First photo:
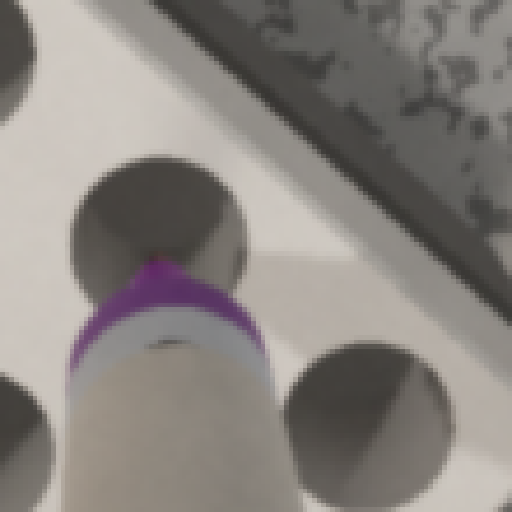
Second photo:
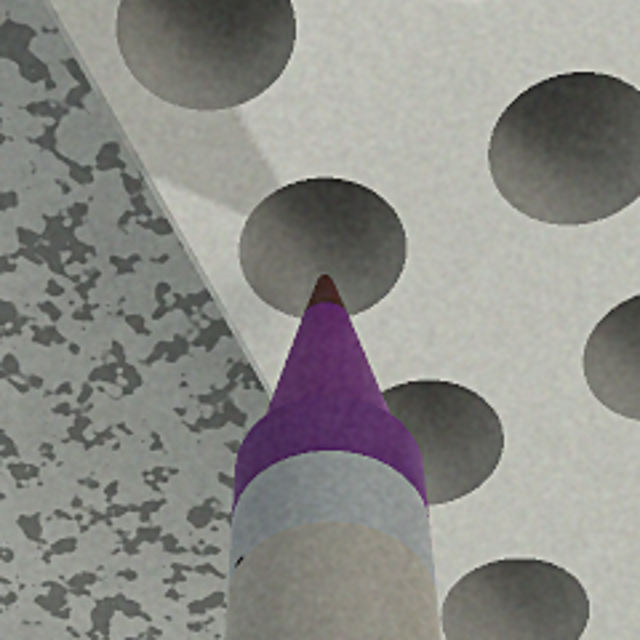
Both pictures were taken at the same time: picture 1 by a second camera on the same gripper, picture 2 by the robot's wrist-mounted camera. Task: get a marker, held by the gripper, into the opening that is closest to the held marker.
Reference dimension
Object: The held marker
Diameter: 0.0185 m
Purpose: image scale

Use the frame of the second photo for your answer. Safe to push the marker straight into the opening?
Yes. It's lined up and straight, so push it straight in.
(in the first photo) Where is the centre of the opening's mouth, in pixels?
x=159, y=244
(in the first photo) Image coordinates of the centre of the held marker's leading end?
x=158, y=261
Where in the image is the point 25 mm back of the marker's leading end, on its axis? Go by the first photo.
x=165, y=337
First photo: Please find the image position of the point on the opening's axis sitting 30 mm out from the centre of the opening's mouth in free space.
x=156, y=331
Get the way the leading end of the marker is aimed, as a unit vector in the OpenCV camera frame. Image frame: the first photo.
[-0.11, -0.07, 0.99]
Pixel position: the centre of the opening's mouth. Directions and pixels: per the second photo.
x=322, y=251
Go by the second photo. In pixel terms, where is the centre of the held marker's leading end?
x=325, y=281
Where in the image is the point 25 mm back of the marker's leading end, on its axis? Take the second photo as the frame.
x=327, y=408
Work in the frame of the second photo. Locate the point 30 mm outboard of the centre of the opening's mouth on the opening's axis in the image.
x=334, y=401
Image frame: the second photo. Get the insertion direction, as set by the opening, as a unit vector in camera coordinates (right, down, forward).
[0.01, -0.46, 0.89]
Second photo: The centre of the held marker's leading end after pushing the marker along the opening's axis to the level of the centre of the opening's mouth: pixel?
x=322, y=251
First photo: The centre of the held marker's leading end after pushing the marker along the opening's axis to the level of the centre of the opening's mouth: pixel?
x=158, y=244
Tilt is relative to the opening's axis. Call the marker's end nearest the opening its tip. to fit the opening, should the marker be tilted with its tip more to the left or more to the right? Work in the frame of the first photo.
right
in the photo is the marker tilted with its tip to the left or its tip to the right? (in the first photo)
left
